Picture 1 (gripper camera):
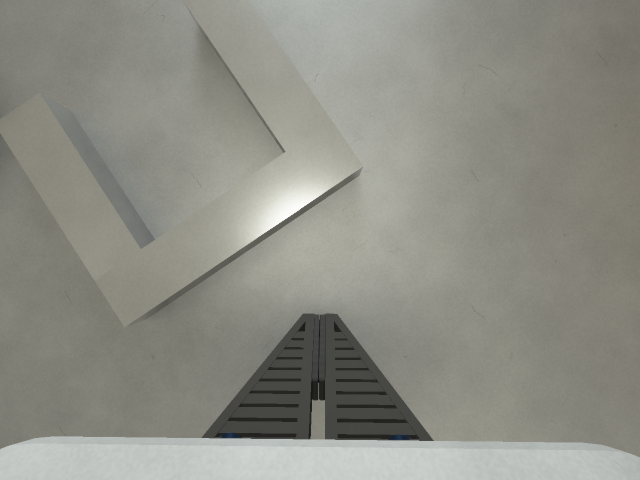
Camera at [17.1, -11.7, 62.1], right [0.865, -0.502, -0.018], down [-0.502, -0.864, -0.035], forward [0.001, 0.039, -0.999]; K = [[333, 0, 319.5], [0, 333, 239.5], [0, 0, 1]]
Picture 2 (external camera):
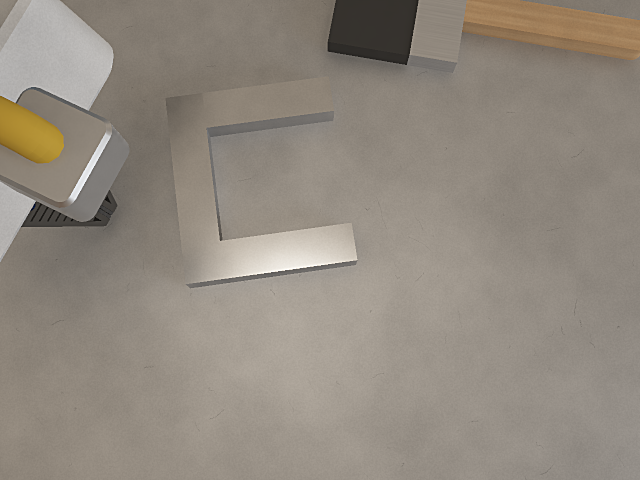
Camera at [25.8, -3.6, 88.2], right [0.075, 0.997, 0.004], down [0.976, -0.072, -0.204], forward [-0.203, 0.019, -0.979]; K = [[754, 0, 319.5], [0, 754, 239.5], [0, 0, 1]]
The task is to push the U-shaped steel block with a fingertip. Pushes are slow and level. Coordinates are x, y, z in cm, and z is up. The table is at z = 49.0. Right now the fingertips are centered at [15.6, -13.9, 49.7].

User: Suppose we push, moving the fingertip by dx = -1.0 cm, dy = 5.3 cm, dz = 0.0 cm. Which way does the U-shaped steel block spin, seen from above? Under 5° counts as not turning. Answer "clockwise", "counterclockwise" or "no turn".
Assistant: no turn
